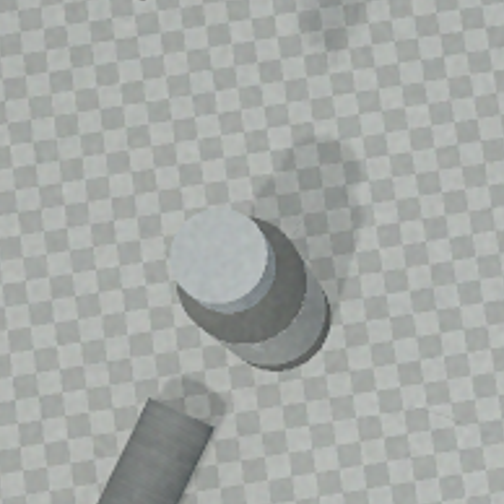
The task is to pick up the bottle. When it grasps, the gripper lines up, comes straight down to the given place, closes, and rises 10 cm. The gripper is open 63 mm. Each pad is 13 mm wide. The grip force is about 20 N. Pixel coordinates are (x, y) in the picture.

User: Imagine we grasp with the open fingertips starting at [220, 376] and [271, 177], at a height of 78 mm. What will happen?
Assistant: It's held firmly, and lifts cleanly.
